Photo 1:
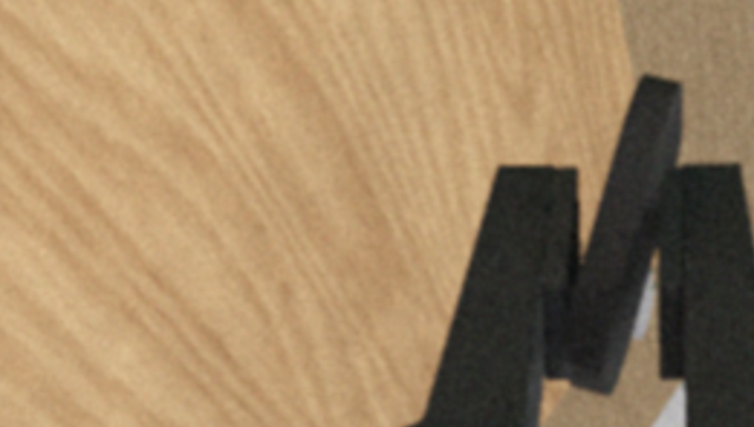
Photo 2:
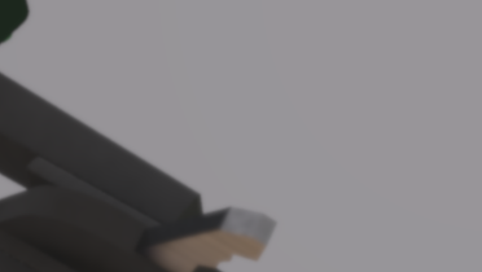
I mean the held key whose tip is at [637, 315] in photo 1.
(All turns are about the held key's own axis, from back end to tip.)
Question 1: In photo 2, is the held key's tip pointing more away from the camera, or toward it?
toward

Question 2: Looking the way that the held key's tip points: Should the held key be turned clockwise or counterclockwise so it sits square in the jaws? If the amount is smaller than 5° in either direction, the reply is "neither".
counterclockwise
